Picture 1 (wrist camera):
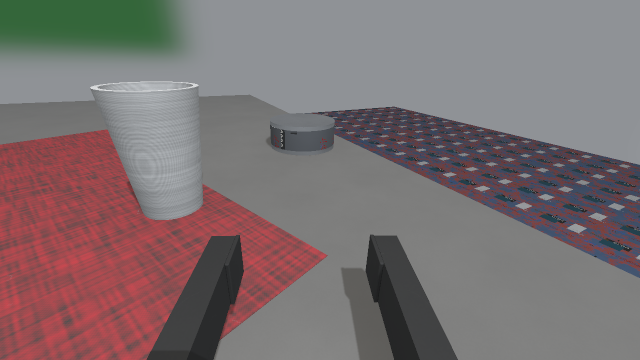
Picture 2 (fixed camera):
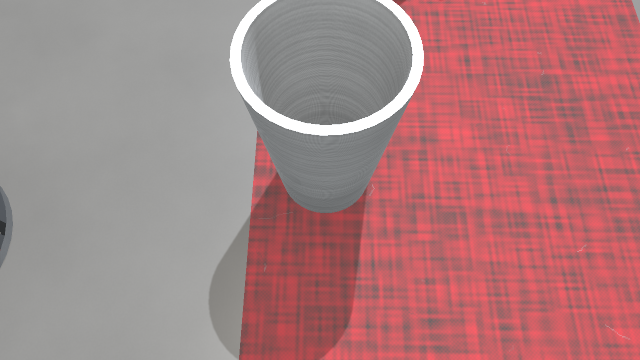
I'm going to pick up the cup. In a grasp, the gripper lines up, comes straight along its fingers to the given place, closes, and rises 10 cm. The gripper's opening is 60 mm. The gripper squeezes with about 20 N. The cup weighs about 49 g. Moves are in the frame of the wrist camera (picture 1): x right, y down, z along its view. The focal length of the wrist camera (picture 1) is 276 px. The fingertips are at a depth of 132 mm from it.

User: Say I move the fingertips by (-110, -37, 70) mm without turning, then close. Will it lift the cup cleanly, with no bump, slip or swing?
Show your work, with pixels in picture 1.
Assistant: Open fingertips: (118, 177) and (202, 177)
Their height above the table: 28 mm
Way in: clear.
The fingers overlap it by 18 mm from their tips.
Width at the pads: 47 mm
Once gripped, the pads press on it about 20° from head-on.
Weight: about 49 g
Center of mass: (162, 152)
The pads can hold that.
Answer: Yes
